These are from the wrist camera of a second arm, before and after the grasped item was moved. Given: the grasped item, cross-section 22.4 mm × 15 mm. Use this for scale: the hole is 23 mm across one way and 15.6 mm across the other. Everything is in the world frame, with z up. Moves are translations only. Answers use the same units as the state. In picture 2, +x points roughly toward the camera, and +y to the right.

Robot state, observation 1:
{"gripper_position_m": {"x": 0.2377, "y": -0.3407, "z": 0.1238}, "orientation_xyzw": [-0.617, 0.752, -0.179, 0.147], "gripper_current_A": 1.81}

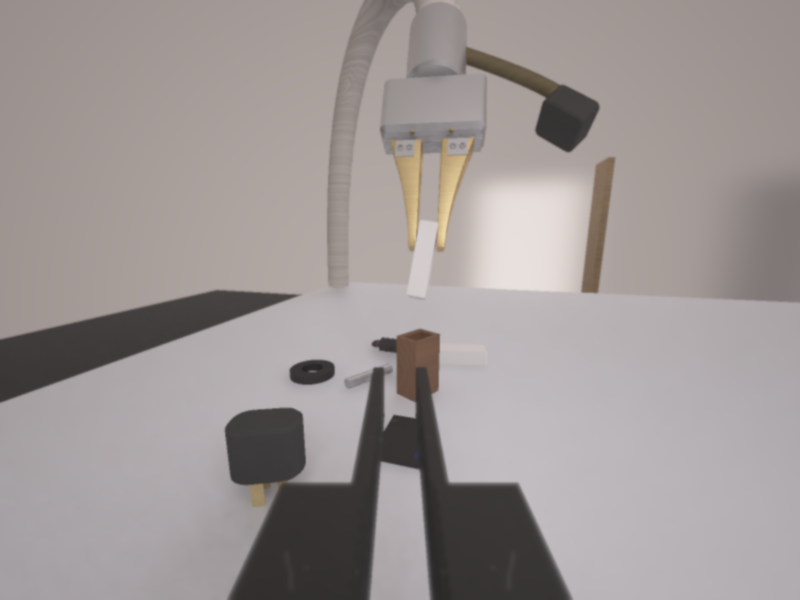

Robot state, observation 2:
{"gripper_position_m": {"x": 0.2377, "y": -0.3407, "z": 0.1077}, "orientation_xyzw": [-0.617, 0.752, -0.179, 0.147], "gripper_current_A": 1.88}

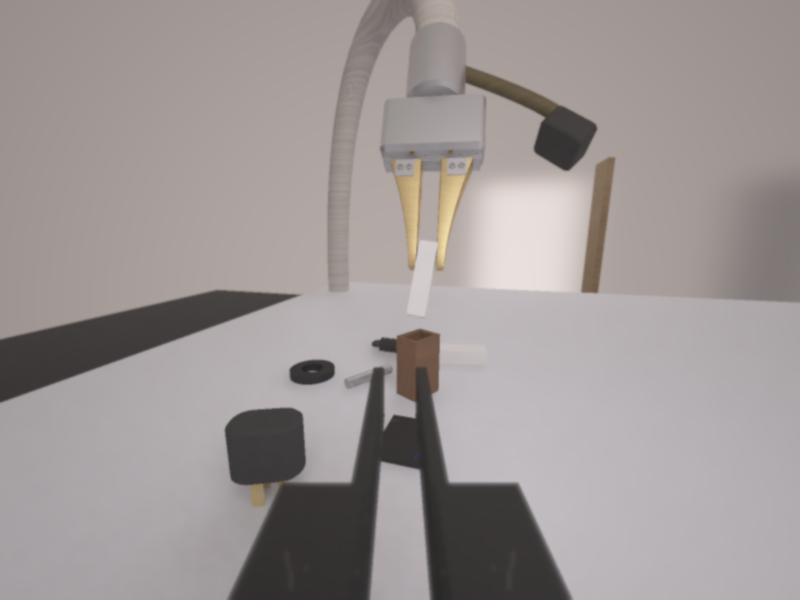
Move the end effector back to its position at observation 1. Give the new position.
{"x": 0.2377, "y": -0.3407, "z": 0.1238}
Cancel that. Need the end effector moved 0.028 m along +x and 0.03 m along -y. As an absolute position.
{"x": 0.2657, "y": -0.3707, "z": 0.1077}
